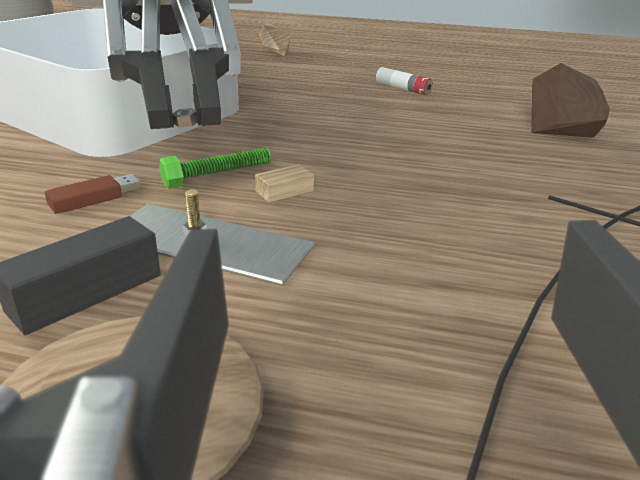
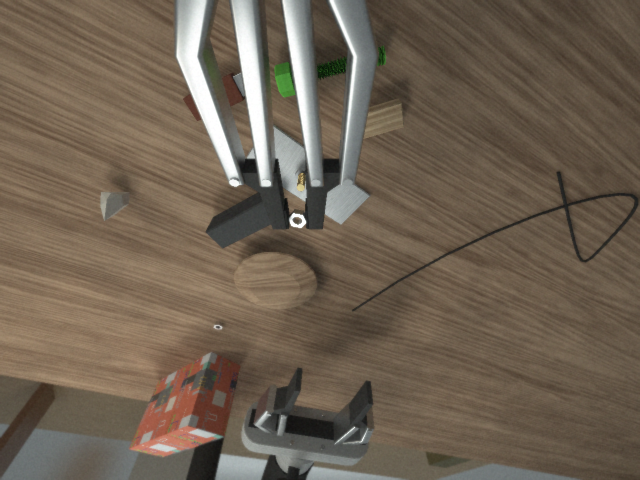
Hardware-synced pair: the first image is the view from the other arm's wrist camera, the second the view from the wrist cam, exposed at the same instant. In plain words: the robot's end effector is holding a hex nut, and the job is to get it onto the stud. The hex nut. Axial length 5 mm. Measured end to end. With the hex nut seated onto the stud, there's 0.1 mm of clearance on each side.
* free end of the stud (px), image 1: (191, 192)
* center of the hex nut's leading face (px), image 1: (186, 123)
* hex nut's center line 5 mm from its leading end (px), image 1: (184, 112)
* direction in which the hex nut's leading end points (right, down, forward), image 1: [0.08, 0.83, 0.55]
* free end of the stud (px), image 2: (300, 187)
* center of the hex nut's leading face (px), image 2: (298, 215)
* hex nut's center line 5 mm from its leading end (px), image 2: (297, 220)
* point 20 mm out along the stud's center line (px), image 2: (299, 202)
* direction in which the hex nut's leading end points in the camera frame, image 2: [0.12, -0.64, 0.76]
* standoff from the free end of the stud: 33.9 mm
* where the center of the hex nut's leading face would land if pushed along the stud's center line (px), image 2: (301, 188)
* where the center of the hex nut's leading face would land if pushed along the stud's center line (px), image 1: (192, 192)
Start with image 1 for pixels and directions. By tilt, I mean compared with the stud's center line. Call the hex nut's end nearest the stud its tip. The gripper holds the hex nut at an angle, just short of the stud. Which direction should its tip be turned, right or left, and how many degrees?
Left, 7 degrees
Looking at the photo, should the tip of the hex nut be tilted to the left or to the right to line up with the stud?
To the left.
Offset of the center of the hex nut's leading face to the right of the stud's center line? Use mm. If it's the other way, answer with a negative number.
0.6
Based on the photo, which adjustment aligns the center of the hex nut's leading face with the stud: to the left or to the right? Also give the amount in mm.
left, 0.6 mm
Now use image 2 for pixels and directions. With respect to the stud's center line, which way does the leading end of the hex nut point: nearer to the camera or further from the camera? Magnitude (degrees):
nearer, 2°
